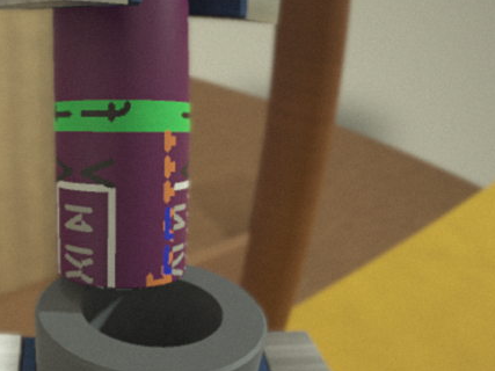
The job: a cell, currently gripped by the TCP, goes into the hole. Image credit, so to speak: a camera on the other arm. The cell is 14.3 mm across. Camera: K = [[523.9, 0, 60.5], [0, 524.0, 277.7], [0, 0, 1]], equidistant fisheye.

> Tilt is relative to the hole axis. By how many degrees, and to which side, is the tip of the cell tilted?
3° to the right

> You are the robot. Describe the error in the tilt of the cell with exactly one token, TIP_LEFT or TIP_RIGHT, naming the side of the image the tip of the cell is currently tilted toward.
TIP_RIGHT

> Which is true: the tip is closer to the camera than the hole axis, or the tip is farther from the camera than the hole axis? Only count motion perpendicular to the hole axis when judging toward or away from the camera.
Farther

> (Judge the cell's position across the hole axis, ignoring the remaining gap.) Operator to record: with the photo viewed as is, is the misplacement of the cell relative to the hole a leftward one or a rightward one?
Leftward

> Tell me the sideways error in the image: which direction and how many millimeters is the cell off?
Left, 4 mm

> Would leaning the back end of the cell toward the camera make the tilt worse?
No

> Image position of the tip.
(121, 271)

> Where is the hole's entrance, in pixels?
(152, 306)

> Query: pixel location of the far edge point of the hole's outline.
(152, 274)

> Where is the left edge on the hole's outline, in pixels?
(81, 301)

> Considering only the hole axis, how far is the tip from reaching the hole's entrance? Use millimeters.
1 mm

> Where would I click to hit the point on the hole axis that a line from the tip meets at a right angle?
(153, 295)

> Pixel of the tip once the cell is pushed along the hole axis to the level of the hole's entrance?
(120, 281)
